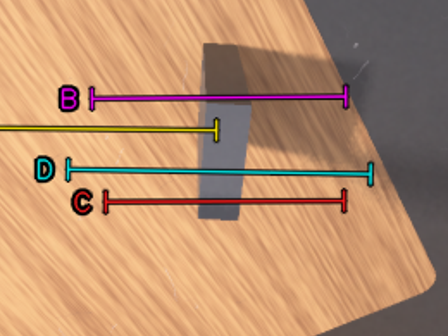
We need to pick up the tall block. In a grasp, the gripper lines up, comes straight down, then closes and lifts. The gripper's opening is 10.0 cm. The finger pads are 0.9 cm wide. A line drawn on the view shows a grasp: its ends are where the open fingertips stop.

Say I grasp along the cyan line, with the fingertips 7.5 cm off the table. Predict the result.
The fingers miss it, and close on air.
